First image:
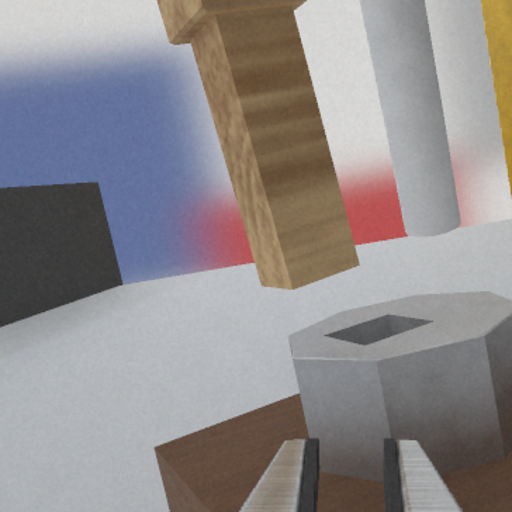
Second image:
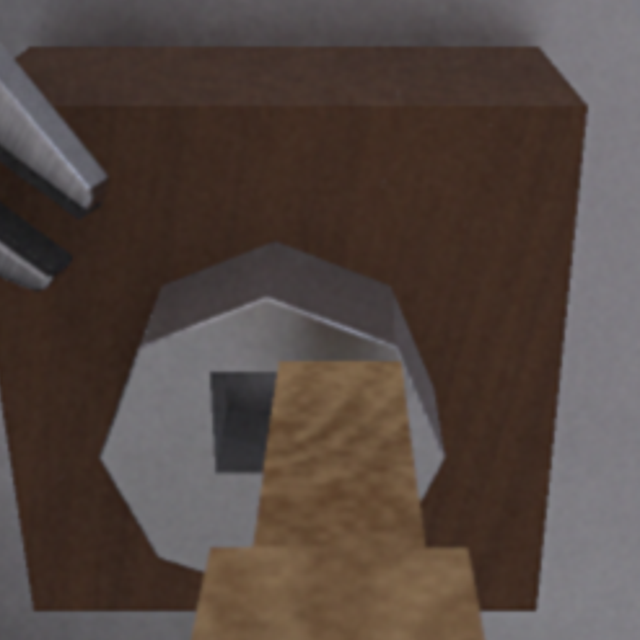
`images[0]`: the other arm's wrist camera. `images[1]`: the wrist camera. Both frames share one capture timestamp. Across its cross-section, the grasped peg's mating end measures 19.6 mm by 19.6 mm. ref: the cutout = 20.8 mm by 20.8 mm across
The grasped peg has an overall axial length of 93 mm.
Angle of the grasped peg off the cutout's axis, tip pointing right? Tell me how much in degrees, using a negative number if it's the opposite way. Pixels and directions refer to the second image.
1

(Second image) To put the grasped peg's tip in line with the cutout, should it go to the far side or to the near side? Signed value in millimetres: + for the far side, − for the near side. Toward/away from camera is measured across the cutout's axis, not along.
11

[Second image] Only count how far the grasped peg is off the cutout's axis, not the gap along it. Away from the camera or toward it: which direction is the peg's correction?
Away from the camera.

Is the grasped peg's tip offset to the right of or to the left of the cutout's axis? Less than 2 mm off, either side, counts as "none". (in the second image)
Right

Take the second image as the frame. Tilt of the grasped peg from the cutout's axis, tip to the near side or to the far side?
Far side

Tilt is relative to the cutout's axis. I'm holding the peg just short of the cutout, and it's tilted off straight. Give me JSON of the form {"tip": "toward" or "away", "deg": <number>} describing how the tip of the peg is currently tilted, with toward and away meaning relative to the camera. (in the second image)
{"tip": "away", "deg": 4}
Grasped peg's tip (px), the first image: [309, 275]
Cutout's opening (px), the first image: [377, 328]
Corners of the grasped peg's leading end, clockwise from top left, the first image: [261, 286], [323, 264], [359, 265], [292, 290]
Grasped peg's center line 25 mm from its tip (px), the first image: [283, 182]
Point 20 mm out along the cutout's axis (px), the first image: [362, 251]
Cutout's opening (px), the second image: [270, 423]
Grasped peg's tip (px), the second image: [340, 417]
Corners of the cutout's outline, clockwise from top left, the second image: [209, 371], [328, 371], [328, 473], [215, 473]
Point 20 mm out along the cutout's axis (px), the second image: [264, 481]
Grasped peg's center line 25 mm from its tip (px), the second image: [339, 487]
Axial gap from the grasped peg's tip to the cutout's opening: 16 mm
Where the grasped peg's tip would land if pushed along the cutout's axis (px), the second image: [340, 375]
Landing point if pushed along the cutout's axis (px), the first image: [321, 334]

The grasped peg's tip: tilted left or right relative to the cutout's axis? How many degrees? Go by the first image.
4° right

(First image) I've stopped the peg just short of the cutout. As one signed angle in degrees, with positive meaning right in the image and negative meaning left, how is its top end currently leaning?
-4°

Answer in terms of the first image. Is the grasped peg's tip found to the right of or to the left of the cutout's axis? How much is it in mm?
15 mm left

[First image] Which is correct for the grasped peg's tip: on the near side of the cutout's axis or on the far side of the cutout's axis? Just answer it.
Far side
